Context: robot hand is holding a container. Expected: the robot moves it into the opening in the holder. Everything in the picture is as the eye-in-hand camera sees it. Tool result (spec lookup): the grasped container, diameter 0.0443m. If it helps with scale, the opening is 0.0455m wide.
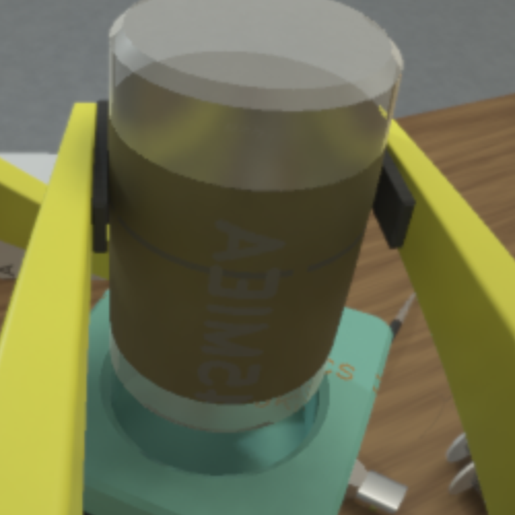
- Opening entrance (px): (216, 381)
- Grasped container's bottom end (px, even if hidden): (218, 350)
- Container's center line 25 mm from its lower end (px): (231, 259)
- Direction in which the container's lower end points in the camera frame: [-0.01, 0.86, 0.51]
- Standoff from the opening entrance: 9.6 mm
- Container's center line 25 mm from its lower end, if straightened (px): (231, 259)
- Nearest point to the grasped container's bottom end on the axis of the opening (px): (220, 351)
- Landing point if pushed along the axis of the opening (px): (213, 379)
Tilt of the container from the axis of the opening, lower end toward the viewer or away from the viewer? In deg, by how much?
0°
